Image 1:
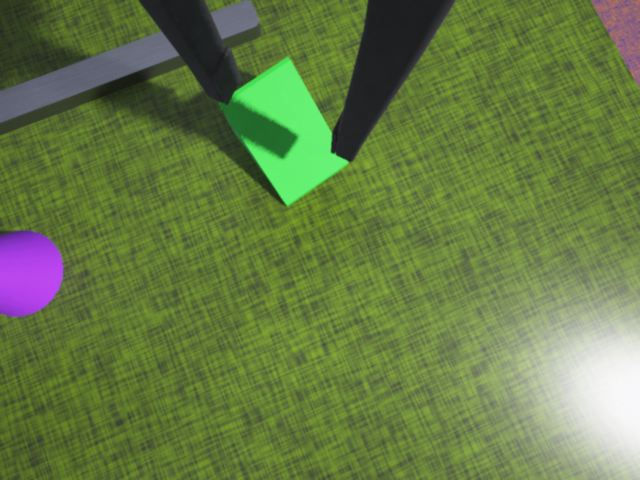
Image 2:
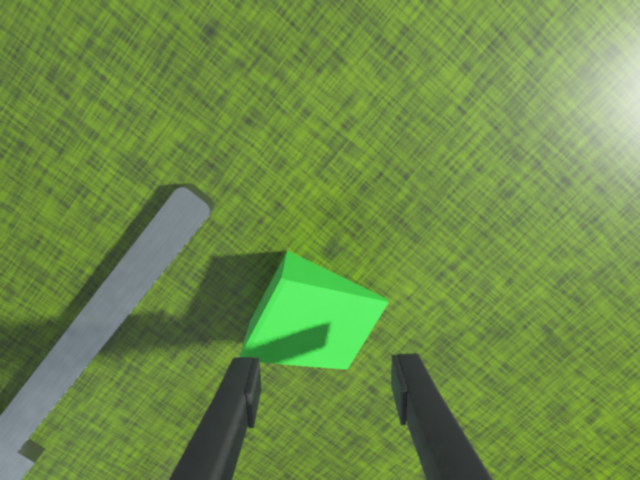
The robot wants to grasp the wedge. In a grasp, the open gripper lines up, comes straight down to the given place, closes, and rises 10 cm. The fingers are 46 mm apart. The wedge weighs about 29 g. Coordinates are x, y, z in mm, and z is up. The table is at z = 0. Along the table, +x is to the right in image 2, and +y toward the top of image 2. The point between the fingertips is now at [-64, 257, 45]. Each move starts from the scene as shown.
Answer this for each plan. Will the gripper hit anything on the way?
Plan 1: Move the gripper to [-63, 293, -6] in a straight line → Yes.
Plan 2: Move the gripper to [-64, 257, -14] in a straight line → Yes.
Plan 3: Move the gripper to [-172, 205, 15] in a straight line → No.
